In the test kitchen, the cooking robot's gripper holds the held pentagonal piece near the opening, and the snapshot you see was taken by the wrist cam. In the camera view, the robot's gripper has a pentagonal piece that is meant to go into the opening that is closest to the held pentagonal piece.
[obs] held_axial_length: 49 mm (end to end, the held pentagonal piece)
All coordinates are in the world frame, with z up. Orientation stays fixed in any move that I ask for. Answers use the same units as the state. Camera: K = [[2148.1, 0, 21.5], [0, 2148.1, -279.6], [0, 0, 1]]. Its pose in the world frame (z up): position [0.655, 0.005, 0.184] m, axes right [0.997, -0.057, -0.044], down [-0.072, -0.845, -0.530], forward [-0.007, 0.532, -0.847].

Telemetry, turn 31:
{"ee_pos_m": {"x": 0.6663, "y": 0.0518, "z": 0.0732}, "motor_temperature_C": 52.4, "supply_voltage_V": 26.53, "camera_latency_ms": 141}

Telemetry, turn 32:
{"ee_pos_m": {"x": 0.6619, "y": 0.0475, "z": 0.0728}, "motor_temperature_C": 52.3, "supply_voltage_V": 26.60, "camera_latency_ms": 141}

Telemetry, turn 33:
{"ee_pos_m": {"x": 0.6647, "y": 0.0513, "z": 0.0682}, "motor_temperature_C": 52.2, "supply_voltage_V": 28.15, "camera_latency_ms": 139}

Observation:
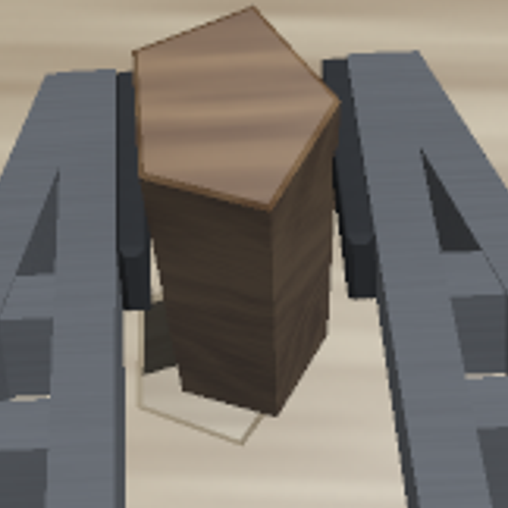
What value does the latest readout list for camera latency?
139 ms
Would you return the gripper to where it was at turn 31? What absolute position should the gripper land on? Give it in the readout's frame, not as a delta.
{"x": 0.6663, "y": 0.0518, "z": 0.0732}
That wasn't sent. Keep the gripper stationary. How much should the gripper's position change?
{"x": 0.0000, "y": 0.0000, "z": 0.0000}
